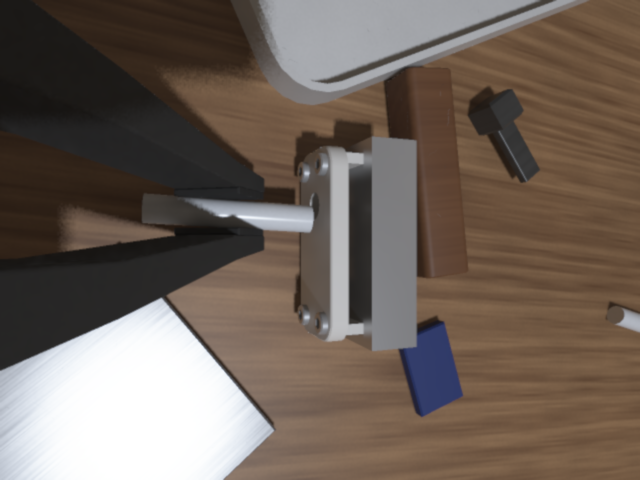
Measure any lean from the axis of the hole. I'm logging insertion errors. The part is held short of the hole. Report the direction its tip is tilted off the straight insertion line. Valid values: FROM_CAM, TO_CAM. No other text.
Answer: TO_CAM

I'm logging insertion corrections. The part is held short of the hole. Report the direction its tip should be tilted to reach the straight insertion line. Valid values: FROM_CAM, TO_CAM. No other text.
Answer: FROM_CAM

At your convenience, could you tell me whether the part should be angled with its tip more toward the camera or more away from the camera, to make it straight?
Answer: Away

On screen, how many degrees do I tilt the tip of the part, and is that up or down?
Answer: 3°, up

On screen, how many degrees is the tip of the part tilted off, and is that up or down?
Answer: 3°, down

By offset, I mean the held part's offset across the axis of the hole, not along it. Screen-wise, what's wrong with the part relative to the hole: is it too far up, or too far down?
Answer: It's too far down on the screen.

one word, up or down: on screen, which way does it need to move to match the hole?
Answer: up

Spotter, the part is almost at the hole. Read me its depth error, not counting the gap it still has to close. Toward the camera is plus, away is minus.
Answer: +2.1 mm

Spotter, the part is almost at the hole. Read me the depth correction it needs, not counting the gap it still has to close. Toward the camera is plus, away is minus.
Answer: -2.1 mm

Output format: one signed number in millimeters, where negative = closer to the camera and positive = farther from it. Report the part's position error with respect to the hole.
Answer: -2.1
